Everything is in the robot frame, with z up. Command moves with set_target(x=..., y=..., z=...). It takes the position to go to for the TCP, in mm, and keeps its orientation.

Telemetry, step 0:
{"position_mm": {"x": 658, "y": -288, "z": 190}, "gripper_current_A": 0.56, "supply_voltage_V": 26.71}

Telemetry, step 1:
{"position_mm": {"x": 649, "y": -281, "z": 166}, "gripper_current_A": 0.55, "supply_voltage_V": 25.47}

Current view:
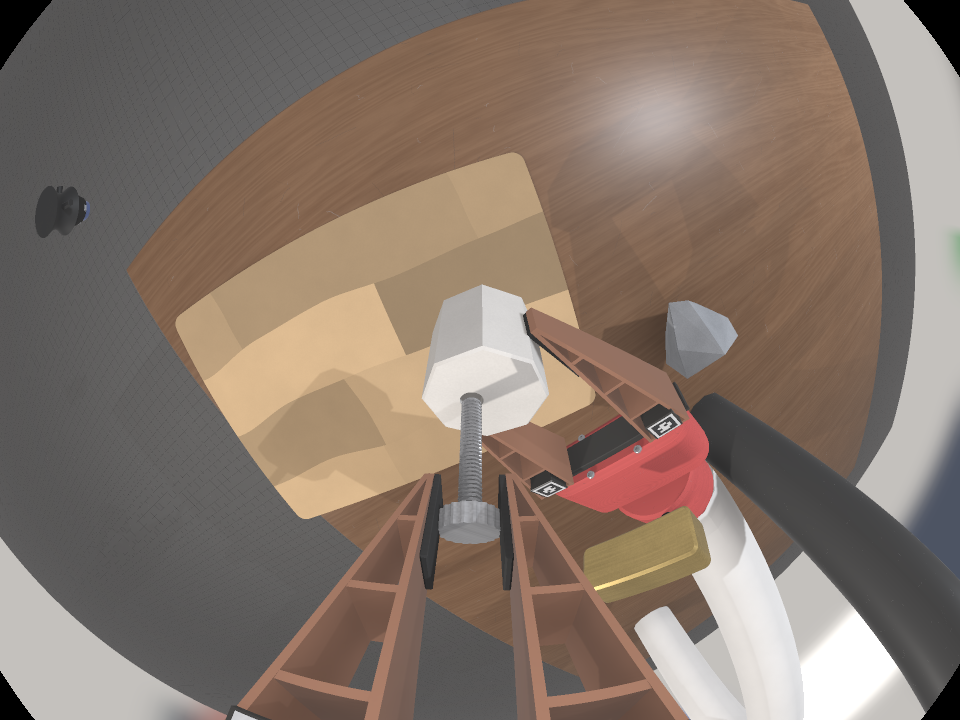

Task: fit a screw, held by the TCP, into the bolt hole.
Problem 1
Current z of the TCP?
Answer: 166 mm
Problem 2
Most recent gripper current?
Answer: 0.55 A
